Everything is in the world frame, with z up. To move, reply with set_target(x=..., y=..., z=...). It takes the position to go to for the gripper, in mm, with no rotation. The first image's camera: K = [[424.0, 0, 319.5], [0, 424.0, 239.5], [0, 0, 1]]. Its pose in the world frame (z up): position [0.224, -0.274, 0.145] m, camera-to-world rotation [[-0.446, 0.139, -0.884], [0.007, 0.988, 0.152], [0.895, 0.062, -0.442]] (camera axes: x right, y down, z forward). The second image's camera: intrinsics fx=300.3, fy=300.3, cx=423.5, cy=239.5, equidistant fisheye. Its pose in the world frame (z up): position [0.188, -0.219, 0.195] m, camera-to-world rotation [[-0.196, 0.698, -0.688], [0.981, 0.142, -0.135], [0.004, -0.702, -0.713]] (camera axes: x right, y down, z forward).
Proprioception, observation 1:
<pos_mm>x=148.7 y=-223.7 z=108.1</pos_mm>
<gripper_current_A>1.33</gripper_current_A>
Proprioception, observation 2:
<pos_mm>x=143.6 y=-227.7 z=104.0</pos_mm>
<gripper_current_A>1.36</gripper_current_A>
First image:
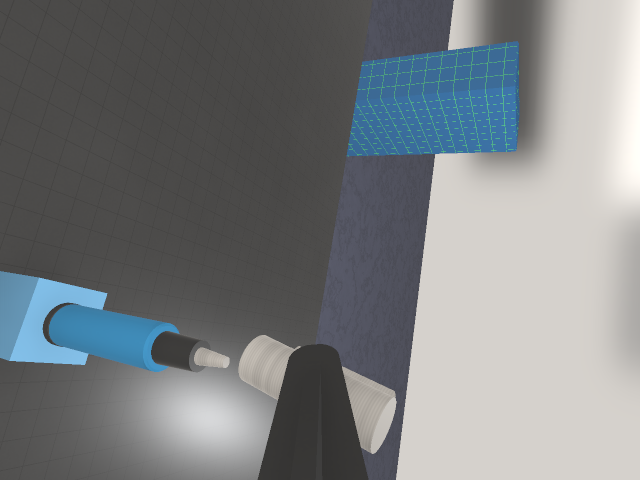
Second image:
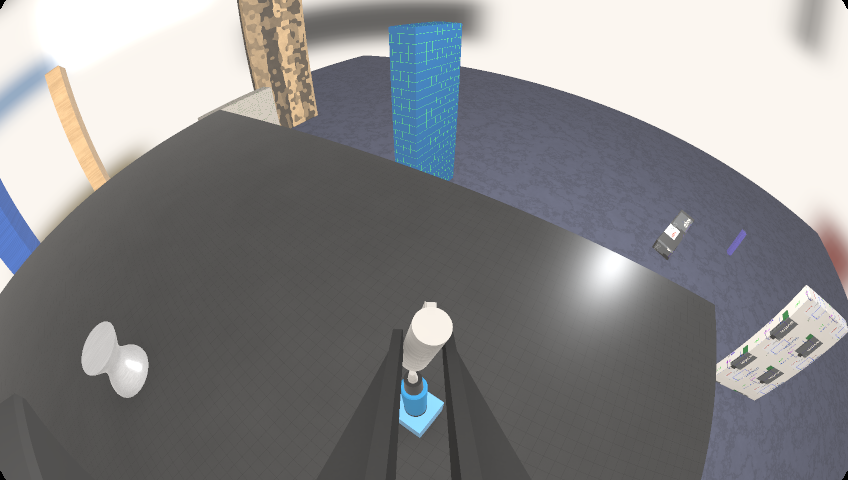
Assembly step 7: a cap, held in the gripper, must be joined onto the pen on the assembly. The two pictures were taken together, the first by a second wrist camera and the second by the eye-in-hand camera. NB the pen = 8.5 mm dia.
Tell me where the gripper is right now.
x=143.6 y=-227.7 z=104.0

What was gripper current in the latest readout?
1.36 A

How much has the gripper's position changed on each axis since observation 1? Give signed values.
x=-5.1 y=-4.0 z=-4.1

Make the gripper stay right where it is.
set_target(x=143.6, y=-227.7, z=104.0)
